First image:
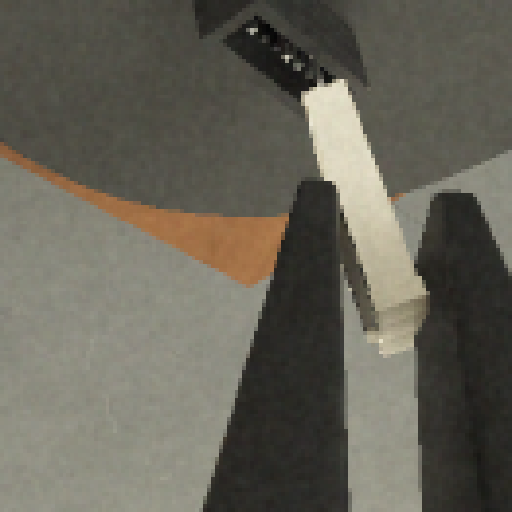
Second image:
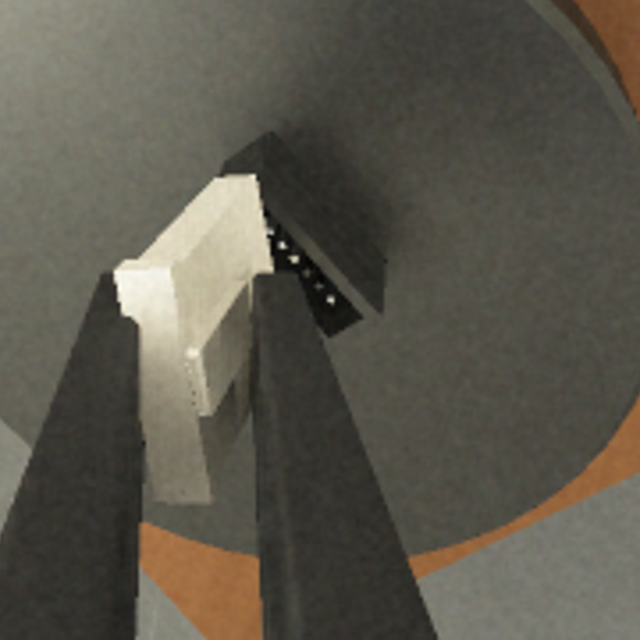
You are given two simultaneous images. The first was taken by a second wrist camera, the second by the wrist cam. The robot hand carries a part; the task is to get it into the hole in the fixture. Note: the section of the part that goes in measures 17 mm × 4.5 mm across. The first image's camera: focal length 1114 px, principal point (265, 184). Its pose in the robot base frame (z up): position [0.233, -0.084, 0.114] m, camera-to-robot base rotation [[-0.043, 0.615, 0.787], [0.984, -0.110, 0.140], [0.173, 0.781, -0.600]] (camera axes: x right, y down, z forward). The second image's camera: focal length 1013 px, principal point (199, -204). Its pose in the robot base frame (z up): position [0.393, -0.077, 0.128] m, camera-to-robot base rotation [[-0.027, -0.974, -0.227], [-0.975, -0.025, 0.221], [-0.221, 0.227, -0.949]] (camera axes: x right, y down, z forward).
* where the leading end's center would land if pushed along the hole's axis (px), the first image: (320, 90)

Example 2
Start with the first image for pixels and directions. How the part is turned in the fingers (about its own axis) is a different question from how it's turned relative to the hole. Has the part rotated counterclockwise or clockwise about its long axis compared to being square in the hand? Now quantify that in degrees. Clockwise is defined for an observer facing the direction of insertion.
counterclockwise, 11°
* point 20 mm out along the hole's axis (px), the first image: (328, 219)
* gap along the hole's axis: 4.3 mm

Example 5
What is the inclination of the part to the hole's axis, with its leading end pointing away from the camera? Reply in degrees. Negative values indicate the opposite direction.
-14

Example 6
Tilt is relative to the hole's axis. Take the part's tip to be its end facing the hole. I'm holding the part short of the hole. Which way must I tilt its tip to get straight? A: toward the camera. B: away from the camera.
B
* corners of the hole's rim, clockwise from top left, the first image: (219, 41), (256, 14), (354, 92), (319, 116)
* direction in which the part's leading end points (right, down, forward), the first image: [-0.29, -0.88, 0.39]
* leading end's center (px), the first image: (328, 119)

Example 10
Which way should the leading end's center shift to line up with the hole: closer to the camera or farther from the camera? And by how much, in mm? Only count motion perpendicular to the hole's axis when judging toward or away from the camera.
closer, 4.8 mm
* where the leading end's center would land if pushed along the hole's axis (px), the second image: (258, 231)
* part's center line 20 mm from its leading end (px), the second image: (180, 359)
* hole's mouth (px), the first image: (290, 68)
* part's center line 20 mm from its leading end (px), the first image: (390, 290)
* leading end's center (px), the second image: (251, 258)

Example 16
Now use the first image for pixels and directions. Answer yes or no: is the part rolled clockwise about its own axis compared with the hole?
yes

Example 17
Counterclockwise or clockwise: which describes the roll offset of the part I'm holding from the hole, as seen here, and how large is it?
Clockwise, 28°.

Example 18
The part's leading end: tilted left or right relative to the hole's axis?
left
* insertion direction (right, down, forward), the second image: [0.22, -0.23, 0.95]
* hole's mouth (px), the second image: (292, 268)
